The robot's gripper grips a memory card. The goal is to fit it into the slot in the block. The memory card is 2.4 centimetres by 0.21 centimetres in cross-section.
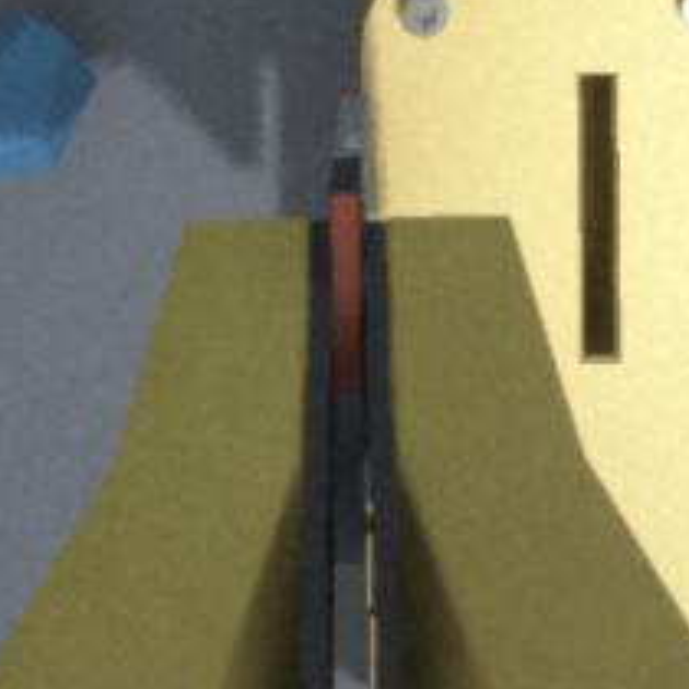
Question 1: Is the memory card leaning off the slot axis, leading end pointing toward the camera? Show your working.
Leading end at (357, 238)
30 mm back along its center line: (347, 366)
If it were straight, that would be at (358, 408)
The difference has a component of 42.7 px toward the camera
At about 14.67 px/mm, that's 42.7 / 14.67 = 2.9 mm
Its back end leans asin(2.9 / 30) = 6° that way, so its leading end points away from the camera
=> no
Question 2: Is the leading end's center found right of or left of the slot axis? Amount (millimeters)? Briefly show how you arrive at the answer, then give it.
Leading end at (357, 238), slot at (599, 218)
Gap along the axis ≈ 4.1 mm
Pushed straight in, it lands at (356, 220)
Its miss has a component of 238.0 px left
Scale that way ≈ 11.63 px/mm
Offset = 238.0 / 11.63 = 20.5 mm
=> left, 20.5 mm
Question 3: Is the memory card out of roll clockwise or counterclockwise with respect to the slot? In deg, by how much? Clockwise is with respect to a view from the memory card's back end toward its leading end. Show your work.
Across its leading end, its midline runs from (344, 238) to (369, 238)
Matched to the slot, that would run from (344, 238) to (369, 238)
So it's rolled about 0°
=> 0°
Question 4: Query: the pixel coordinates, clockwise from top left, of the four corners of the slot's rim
(582, 77), (612, 77), (615, 358), (585, 358)
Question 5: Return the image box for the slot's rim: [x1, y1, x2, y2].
[582, 77, 615, 358]
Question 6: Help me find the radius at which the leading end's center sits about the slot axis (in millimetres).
20.8 mm
